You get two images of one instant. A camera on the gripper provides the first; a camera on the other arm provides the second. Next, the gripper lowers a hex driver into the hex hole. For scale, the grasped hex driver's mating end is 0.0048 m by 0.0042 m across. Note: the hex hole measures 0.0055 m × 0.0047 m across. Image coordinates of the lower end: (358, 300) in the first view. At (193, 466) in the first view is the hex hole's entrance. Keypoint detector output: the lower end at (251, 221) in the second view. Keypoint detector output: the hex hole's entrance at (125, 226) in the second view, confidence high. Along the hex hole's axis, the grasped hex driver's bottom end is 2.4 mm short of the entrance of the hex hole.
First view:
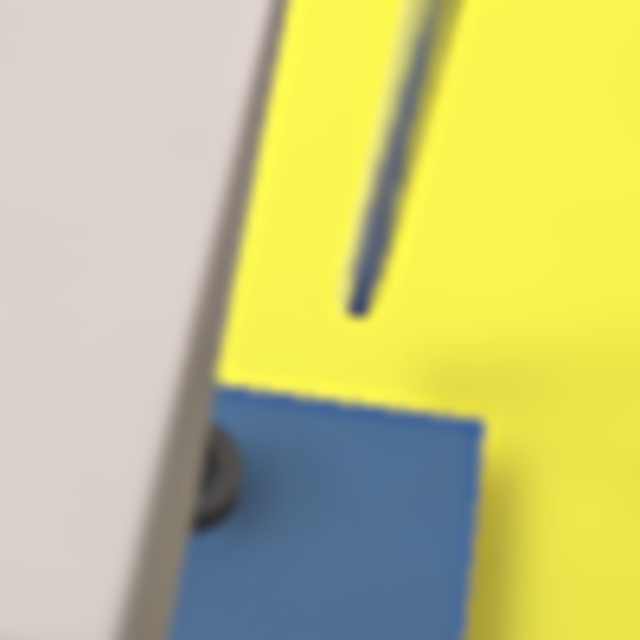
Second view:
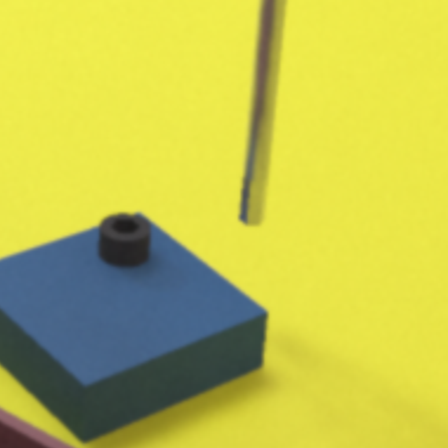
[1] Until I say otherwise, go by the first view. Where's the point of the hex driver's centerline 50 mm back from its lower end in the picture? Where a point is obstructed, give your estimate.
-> (417, 70)
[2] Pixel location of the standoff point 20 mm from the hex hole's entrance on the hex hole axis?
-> (196, 389)
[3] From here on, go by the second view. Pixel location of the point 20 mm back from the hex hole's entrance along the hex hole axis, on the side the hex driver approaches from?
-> (130, 128)
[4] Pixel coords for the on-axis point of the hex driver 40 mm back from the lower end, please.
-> (270, 22)
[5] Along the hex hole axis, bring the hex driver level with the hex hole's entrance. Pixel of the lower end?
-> (250, 232)
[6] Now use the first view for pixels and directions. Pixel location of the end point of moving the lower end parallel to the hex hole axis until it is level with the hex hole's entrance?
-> (356, 309)
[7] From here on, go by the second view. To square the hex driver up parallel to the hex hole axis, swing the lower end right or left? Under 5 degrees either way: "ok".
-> ok
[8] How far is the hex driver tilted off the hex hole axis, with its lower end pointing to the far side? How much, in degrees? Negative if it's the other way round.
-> +2
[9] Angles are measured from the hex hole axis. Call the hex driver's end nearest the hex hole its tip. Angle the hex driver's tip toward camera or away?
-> toward
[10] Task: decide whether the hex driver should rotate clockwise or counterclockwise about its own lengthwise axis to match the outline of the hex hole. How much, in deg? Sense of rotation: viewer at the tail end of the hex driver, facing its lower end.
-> Can't tell exactly from this view: probably between 10 degrees clockwise and 21 degrees counterclockwise. I'd look again from closer, or from another side.
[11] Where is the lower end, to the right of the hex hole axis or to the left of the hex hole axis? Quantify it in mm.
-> right, 22.4 mm
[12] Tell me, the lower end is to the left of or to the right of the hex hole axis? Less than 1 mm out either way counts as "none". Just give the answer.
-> right
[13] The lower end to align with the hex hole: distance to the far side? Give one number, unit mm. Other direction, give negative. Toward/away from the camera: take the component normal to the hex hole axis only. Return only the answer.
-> -1.0
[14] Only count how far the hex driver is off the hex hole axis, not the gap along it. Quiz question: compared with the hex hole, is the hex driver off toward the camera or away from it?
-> Away from it
